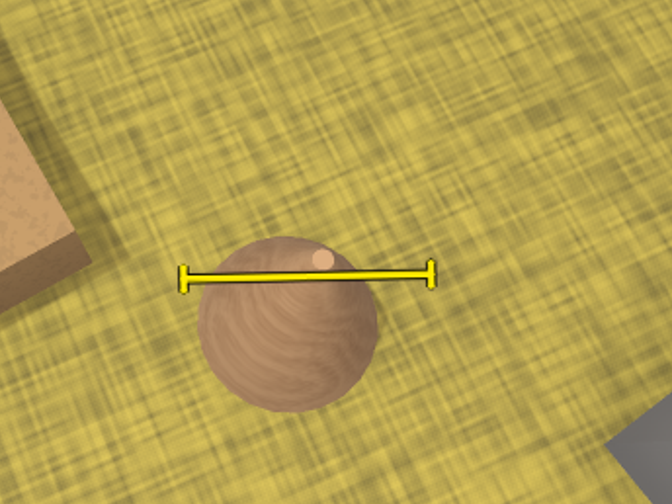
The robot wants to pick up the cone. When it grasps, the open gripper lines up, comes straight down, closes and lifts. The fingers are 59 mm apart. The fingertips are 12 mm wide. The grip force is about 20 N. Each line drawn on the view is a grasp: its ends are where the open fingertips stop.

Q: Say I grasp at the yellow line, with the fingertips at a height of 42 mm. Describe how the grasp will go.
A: It's held firmly, and lifts cleanly.
